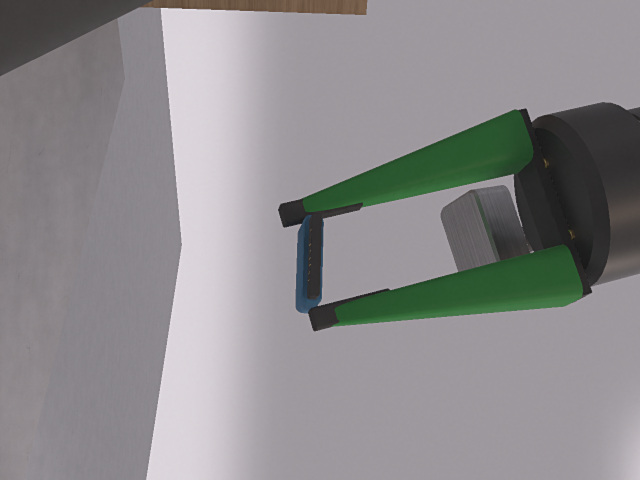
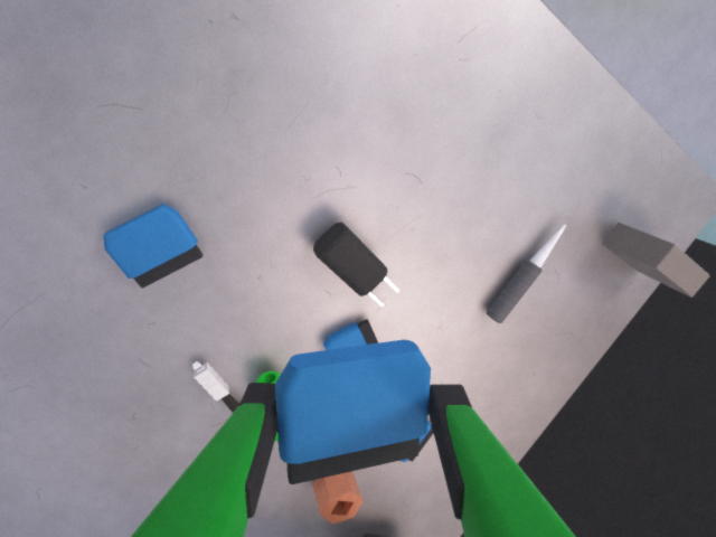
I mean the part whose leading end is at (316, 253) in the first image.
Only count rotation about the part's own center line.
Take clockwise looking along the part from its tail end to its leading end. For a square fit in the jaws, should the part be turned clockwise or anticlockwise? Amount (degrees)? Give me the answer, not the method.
18° clockwise
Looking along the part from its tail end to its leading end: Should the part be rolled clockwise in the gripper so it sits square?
yes
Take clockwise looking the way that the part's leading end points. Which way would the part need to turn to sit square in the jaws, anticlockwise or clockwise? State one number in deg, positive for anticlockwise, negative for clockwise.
-18
